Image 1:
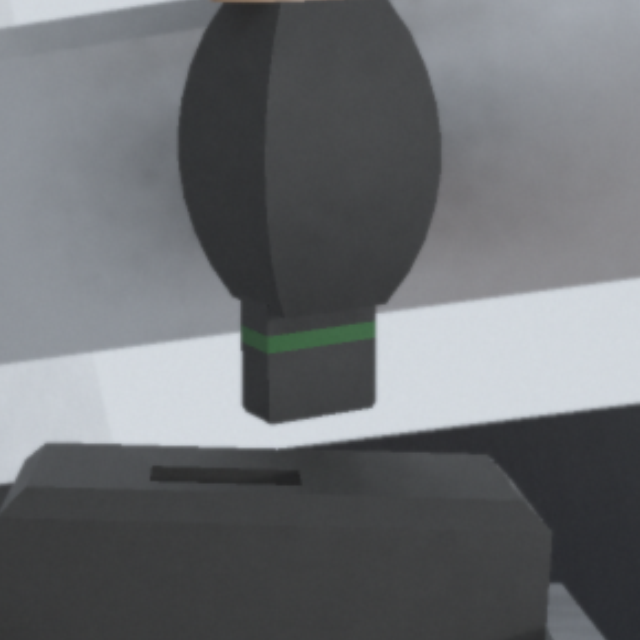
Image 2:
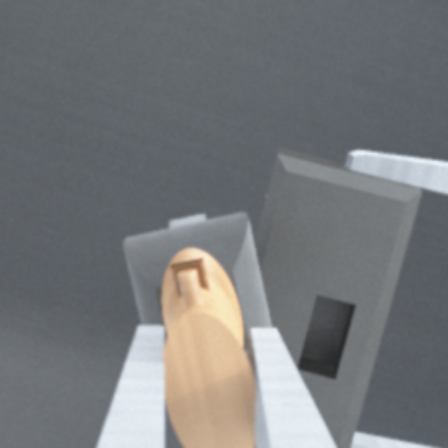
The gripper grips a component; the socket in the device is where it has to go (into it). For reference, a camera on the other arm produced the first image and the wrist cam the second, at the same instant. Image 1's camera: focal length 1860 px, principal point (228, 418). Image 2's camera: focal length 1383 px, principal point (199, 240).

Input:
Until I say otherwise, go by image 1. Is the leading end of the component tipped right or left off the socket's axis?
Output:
Right

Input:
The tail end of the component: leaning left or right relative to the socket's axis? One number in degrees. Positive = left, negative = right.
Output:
3

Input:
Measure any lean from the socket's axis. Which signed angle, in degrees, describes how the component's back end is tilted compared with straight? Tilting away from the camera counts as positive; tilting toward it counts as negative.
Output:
-7°

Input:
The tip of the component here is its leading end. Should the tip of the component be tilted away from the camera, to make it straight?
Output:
No

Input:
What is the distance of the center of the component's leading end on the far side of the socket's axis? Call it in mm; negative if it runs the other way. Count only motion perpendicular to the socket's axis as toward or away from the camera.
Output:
22.5

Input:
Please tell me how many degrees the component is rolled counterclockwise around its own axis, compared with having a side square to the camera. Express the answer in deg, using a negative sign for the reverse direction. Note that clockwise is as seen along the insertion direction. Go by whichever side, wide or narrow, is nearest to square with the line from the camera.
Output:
29

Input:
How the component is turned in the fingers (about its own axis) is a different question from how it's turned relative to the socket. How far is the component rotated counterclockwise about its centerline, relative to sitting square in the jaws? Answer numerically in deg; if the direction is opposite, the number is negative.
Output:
14

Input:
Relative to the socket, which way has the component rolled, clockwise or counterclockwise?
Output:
Counterclockwise
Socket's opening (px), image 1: (225, 475)
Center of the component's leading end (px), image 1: (309, 409)
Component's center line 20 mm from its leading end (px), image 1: (307, 192)
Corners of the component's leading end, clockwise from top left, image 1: (245, 411), (344, 395), (372, 408), (271, 425)
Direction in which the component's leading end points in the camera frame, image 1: [0.02, 0.96, 0.29]
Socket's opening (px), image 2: (326, 337)
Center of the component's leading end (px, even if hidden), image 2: (195, 252)
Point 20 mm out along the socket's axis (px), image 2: (329, 367)
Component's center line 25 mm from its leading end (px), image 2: (199, 294)
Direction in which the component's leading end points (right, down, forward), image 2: [-0.03, -0.21, 0.98]
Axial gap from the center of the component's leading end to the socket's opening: 1.7 mm
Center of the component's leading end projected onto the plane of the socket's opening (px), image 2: (196, 250)
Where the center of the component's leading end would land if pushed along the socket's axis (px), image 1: (308, 428)

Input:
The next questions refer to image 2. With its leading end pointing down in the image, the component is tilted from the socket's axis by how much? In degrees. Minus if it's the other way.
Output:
-5

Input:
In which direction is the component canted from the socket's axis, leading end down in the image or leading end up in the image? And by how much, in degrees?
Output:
Up, 5°
